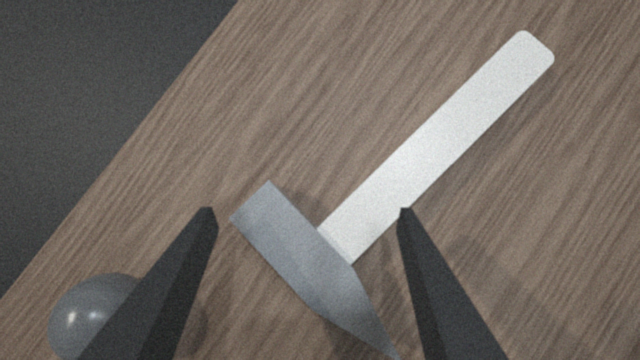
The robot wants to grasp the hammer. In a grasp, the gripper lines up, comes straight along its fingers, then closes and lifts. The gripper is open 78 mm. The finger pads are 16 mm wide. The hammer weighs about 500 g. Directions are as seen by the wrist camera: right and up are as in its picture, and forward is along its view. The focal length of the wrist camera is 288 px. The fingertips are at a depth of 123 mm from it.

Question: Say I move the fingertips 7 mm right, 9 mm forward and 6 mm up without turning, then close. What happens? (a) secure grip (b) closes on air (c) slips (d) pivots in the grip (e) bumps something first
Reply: b
